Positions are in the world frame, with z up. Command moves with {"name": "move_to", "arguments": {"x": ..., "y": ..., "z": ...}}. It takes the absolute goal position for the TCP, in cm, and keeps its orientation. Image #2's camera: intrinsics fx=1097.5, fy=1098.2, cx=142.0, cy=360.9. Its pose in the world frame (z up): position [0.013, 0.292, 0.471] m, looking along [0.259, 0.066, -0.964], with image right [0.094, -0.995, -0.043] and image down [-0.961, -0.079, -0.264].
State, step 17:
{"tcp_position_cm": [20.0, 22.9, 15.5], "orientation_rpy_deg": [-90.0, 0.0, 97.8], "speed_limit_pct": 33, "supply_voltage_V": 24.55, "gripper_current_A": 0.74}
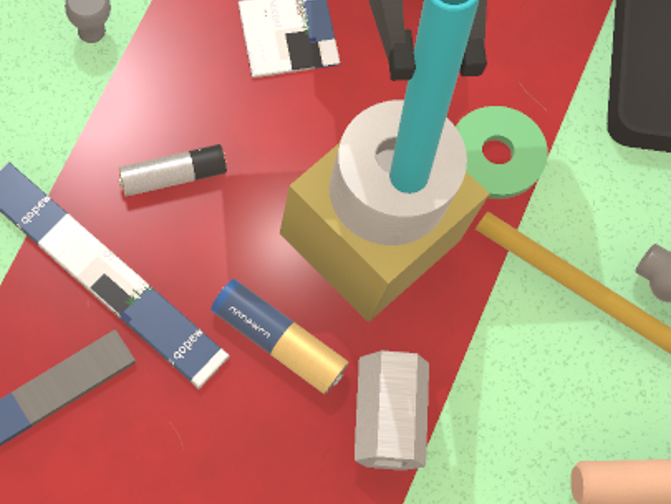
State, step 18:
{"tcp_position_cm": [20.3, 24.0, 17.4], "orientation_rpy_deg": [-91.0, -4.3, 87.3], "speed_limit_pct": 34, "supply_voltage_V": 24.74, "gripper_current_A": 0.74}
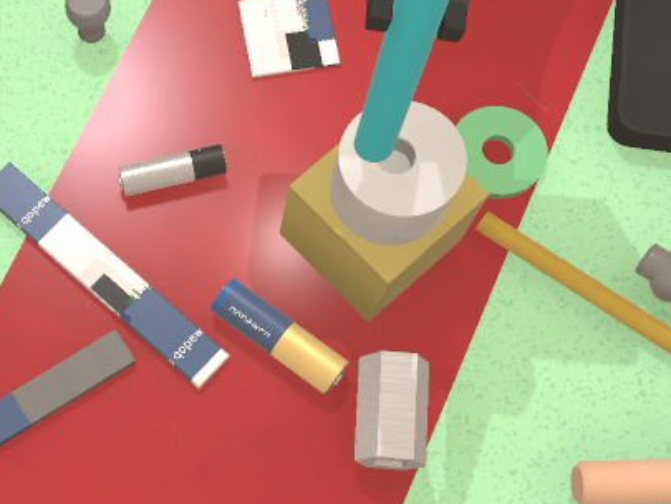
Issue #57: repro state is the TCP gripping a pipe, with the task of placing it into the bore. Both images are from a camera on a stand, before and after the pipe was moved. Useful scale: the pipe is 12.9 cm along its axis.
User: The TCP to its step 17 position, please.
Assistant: {"name": "move_to", "arguments": {"x": 20.0, "y": 22.9, "z": 15.5}}
